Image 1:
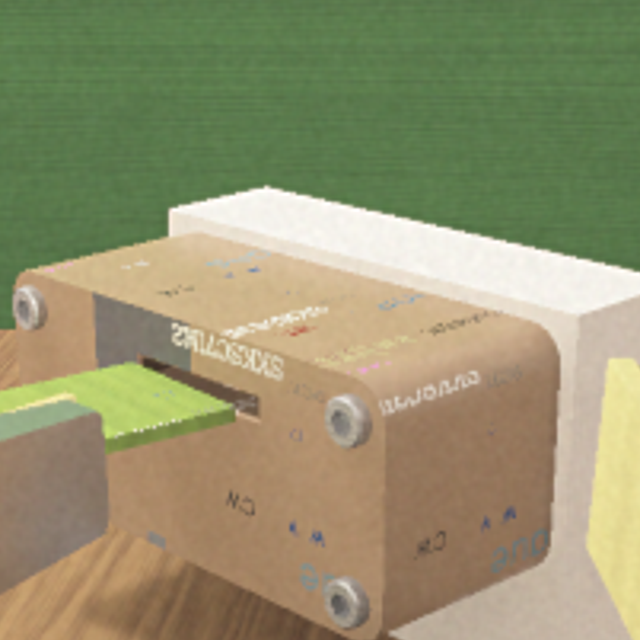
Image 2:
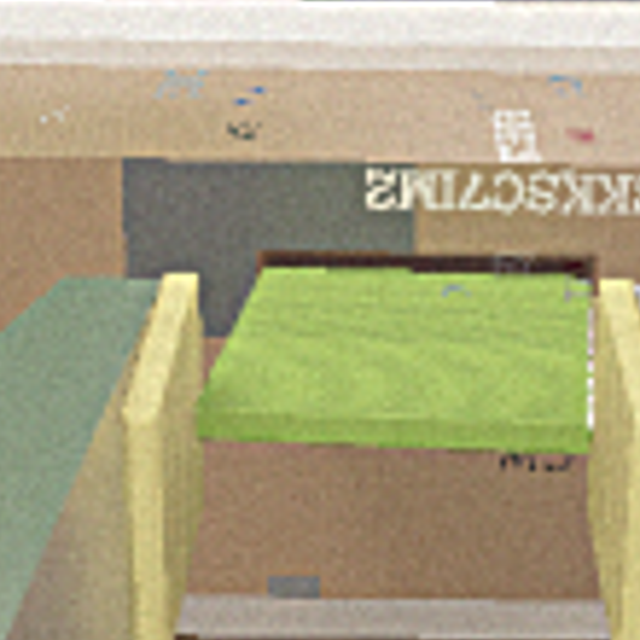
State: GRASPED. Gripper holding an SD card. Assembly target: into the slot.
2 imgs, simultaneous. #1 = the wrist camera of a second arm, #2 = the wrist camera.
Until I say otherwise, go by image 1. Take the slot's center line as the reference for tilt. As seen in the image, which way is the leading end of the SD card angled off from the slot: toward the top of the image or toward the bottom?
bottom
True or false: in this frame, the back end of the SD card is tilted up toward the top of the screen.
True
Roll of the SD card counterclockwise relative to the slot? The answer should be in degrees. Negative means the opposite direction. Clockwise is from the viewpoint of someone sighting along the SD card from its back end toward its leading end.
0
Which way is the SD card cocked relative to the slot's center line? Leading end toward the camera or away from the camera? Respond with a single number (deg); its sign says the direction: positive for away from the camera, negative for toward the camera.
-3
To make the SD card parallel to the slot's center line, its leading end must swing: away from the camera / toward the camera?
Away
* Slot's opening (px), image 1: (196, 387)
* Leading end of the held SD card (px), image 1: (182, 390)
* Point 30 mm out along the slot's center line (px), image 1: (13, 442)
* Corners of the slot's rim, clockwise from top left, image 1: (139, 356), (257, 398), (257, 420), (140, 376)
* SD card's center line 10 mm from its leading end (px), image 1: (120, 405)
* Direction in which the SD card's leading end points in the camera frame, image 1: [0.82, -0.23, 0.53]
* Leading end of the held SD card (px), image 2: (427, 285)
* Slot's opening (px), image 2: (427, 276)
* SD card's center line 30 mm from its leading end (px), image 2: (394, 420)
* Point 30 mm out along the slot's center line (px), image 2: (432, 419)
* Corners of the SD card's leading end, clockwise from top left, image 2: (266, 266), (590, 277), (588, 305), (266, 293)
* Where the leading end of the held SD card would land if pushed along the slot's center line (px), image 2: (426, 276)
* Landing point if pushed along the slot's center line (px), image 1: (196, 386)
